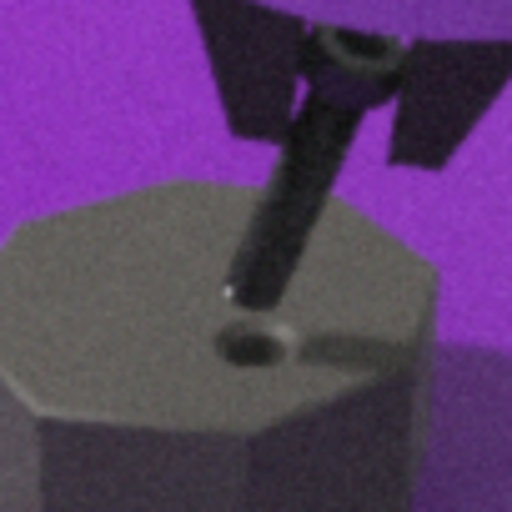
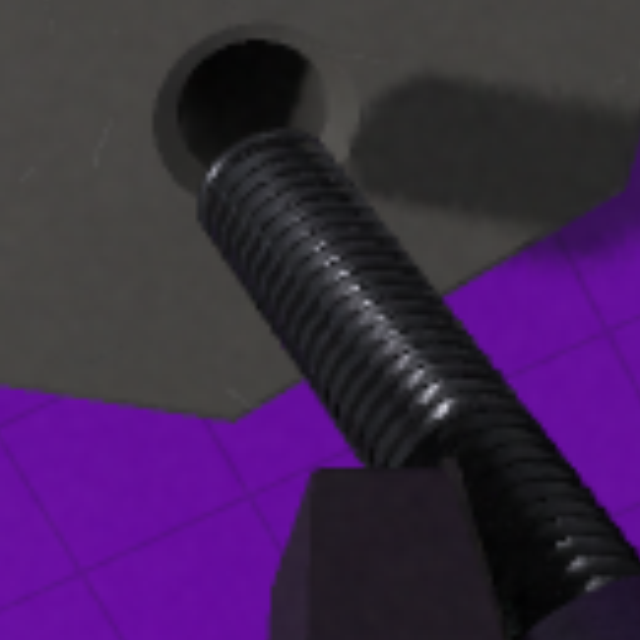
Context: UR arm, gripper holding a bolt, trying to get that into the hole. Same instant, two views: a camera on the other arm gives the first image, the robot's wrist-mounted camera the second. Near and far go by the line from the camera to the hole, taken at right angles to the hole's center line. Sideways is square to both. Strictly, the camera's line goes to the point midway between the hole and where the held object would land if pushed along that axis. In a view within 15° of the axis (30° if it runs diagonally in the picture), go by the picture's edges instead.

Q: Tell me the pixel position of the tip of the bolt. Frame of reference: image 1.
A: (252, 290)

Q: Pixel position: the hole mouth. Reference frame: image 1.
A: (256, 342)

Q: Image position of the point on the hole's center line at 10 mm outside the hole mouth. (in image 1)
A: (257, 278)

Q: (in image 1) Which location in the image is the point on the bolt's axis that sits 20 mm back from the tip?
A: (299, 184)

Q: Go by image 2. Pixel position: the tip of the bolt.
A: (262, 186)

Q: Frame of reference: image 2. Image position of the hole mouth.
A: (255, 118)

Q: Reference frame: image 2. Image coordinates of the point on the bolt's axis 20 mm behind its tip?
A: (424, 411)

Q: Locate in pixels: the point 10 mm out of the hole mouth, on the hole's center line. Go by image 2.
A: (276, 180)

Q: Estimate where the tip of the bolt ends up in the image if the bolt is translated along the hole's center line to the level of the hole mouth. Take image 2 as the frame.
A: (245, 132)

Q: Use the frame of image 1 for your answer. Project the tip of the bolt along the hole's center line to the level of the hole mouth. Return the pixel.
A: (252, 346)

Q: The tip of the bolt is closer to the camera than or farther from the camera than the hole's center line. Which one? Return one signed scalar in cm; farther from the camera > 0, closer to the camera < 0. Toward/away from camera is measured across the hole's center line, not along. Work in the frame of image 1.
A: -0.08

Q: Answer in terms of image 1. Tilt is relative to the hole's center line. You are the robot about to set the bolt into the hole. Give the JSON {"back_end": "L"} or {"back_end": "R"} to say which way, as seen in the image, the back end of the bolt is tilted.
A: {"back_end": "R"}

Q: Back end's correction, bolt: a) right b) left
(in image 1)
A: b

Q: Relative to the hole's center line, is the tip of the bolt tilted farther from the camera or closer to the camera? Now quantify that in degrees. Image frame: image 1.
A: 15 deg farther

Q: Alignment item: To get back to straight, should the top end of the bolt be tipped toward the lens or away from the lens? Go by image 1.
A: The top end should be tipped 15° away from the lens.

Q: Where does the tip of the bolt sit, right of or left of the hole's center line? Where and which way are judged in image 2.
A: left
